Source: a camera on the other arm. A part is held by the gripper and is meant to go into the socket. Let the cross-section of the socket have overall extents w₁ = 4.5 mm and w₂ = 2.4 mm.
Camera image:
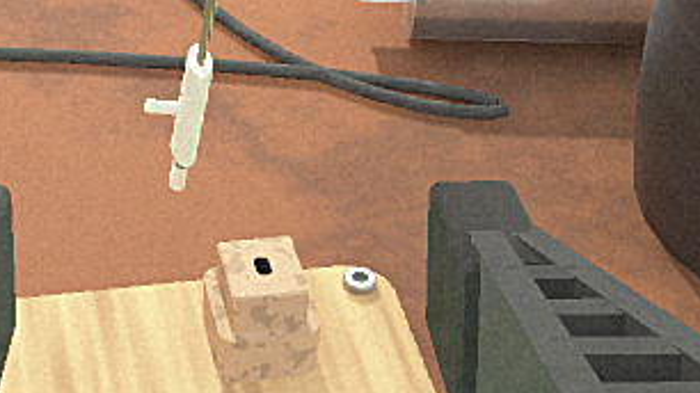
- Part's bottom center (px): (176,183)
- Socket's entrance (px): (262,265)
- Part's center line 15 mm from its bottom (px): (194,92)
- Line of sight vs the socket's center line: 50°
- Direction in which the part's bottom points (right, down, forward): [-0.17, 0.85, 0.50]
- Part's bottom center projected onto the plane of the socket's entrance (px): (174,308)
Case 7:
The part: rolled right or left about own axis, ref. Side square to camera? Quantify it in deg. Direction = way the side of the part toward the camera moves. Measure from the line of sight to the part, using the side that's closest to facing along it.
Unclear from this view: somewhere between 14° left and 18° right. I'd look again from closer, or from another side.
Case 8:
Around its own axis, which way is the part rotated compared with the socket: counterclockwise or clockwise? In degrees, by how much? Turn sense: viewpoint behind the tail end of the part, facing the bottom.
Can't tell exactly from this view: probably between 11° clockwise and 21° counterclockwise. A closer look or another angle would help.
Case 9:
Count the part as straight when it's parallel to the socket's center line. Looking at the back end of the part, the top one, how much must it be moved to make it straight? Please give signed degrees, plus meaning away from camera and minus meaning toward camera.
-4°
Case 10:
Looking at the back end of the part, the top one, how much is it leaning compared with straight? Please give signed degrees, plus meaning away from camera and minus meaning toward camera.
+4°
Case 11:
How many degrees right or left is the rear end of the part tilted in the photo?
8° right.
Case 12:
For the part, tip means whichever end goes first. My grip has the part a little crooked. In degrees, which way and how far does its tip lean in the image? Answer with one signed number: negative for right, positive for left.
8°
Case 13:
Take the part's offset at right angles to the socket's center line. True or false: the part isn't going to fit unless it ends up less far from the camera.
False
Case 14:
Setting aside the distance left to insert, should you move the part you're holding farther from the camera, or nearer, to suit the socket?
Farther
